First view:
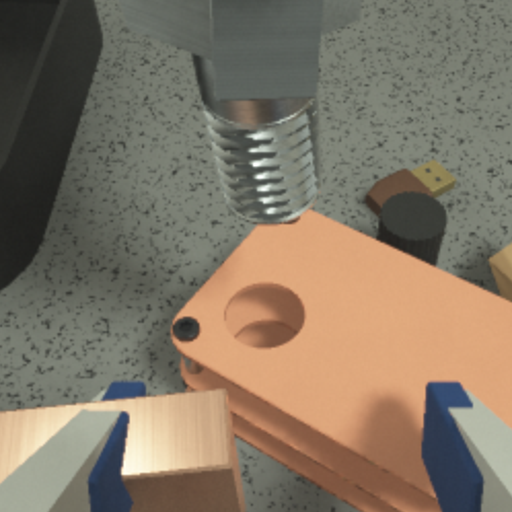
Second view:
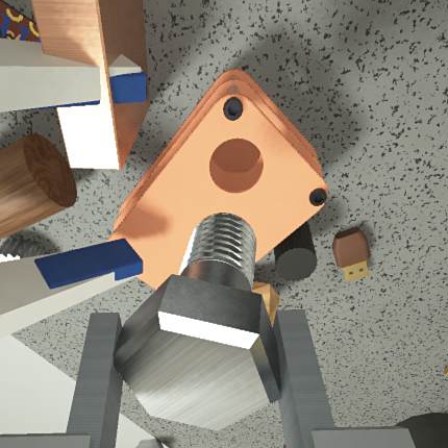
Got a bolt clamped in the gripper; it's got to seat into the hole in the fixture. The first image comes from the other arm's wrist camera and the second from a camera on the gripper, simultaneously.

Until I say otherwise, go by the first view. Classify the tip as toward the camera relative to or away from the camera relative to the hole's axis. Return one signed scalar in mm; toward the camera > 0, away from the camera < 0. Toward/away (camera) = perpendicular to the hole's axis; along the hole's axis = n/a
3

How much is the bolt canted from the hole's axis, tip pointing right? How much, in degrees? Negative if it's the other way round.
3

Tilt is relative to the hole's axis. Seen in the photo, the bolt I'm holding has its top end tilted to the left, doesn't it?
Yes

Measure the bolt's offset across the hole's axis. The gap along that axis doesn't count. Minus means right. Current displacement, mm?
-3 mm

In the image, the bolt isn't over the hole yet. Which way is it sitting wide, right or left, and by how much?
Right, 3 mm

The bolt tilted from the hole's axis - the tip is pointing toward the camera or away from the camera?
away

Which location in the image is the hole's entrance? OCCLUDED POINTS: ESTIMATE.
[264, 314]

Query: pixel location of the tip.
[271, 187]

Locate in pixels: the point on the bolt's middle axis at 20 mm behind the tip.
[261, 108]

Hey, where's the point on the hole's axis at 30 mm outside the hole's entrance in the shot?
[259, 233]

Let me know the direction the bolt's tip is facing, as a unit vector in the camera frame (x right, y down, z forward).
[0.06, 0.47, 0.88]

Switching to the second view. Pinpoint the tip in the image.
[224, 242]

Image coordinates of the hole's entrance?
[236, 167]

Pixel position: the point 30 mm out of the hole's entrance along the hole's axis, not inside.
[236, 207]

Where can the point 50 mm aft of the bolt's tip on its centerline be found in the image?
[198, 361]

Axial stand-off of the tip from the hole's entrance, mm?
46 mm

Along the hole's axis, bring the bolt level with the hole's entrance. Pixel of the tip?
[226, 173]

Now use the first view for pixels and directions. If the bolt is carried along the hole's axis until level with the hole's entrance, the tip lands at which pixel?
[276, 324]

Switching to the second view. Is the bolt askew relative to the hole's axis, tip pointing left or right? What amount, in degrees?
right, 5°

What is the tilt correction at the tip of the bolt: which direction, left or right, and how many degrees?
Left, 5°
